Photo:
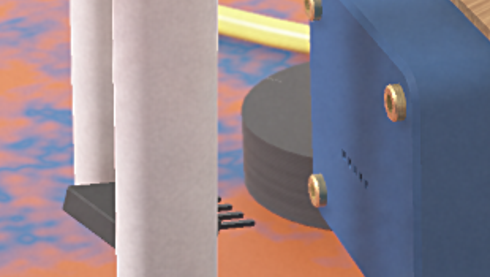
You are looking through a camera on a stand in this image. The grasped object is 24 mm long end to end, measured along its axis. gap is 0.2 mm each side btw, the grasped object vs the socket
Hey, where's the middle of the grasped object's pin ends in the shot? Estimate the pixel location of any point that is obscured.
x=230, y=206
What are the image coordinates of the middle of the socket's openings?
x=354, y=169
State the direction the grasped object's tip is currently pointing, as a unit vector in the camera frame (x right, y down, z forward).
[0.70, -0.03, 0.71]
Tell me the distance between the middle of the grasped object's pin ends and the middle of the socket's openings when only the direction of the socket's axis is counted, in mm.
19.2 mm
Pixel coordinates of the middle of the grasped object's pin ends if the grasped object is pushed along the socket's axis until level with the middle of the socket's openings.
x=361, y=185
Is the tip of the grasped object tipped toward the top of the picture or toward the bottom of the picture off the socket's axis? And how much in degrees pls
Down, 3°
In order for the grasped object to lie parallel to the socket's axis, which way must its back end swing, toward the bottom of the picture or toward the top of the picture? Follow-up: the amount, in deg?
Down, 3°
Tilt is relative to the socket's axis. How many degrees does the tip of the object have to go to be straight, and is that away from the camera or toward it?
29°, toward the camera
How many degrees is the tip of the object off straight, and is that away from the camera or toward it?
29°, away from the camera
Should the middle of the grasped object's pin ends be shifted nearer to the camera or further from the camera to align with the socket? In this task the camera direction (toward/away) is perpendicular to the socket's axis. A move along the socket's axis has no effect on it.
Further
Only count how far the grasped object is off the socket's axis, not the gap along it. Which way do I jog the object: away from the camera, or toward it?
away
